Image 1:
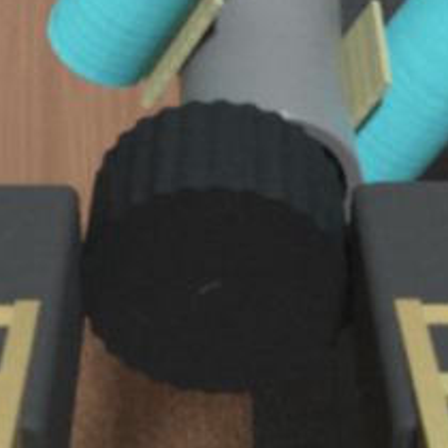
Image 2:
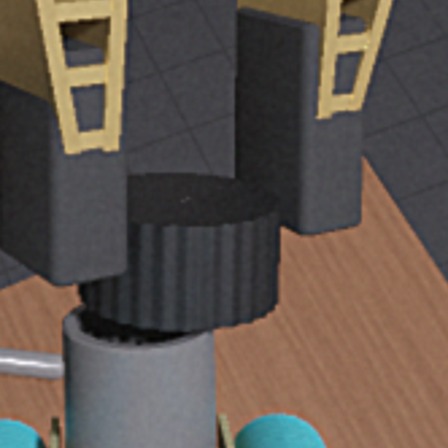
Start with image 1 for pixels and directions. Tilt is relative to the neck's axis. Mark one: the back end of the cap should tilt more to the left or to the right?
right
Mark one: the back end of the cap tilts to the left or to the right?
left
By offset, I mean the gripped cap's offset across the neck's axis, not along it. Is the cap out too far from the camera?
No
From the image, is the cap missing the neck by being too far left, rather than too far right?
Yes
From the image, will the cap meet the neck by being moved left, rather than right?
No
